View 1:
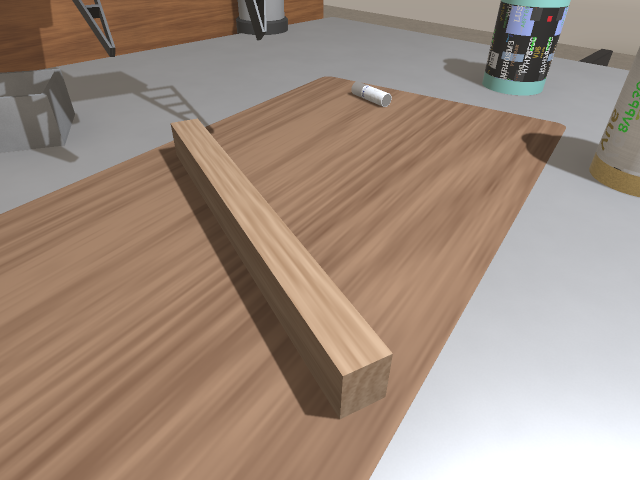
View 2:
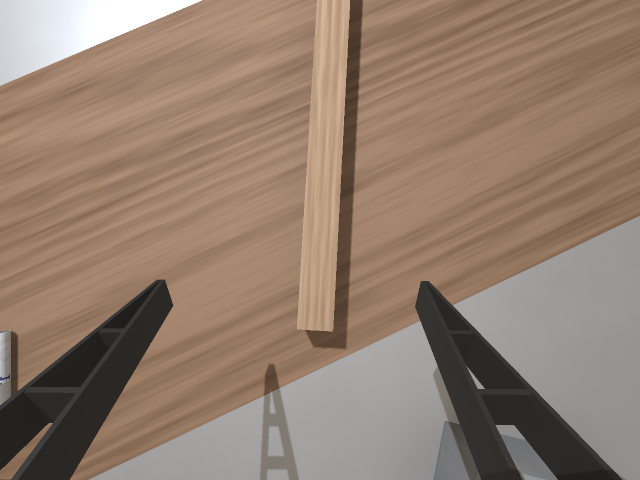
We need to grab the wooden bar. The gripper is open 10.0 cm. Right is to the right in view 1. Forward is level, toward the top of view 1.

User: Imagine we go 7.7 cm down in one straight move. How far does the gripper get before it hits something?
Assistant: All the way
